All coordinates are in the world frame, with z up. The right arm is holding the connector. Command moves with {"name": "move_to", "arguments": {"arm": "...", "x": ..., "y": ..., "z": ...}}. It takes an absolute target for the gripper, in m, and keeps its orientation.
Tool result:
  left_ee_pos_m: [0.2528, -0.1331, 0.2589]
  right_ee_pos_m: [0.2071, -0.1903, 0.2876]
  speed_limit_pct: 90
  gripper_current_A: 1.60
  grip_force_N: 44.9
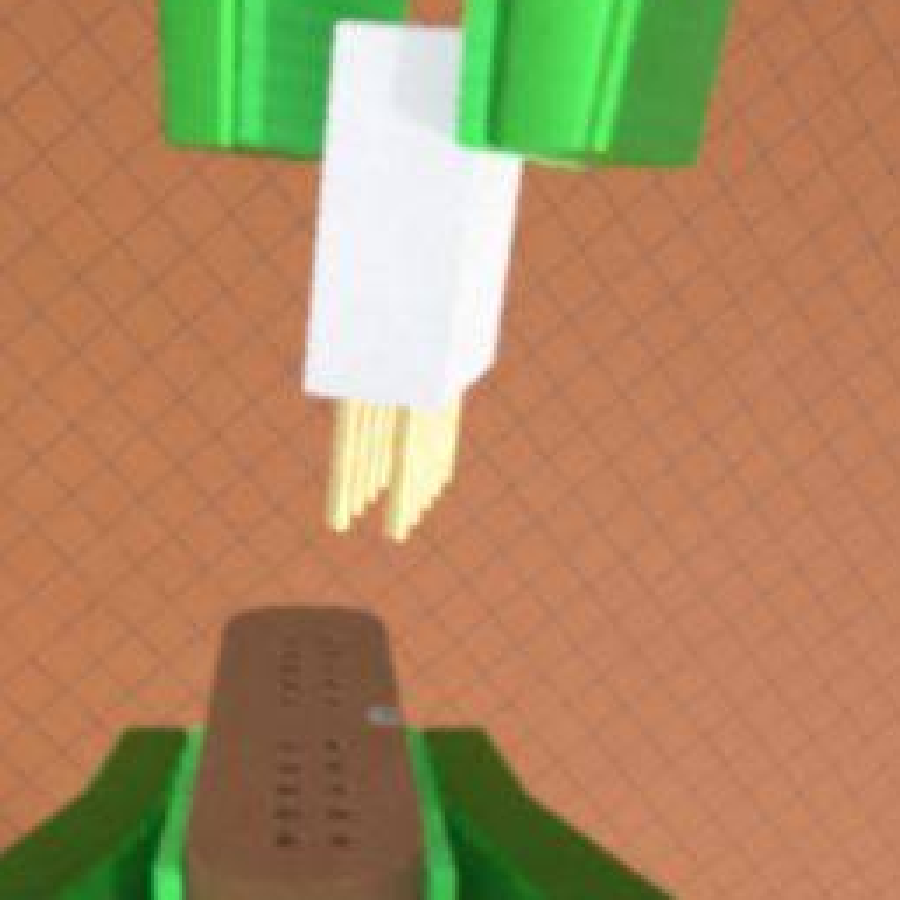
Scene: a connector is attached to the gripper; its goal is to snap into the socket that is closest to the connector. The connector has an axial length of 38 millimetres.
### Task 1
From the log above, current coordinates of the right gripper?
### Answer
[0.2071, -0.1903, 0.2876]
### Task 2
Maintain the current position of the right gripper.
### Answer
{"name": "move_to", "arguments": {"arm": "right", "x": 0.2071, "y": -0.1903, "z": 0.2876}}
